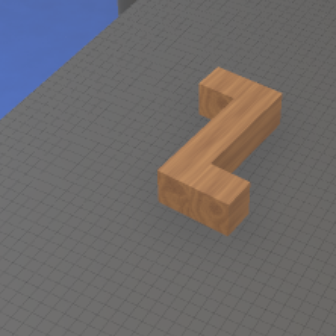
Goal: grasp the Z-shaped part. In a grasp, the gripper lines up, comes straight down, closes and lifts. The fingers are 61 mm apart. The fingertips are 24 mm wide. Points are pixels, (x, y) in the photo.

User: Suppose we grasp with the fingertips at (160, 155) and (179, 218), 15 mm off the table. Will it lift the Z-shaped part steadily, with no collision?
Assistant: No
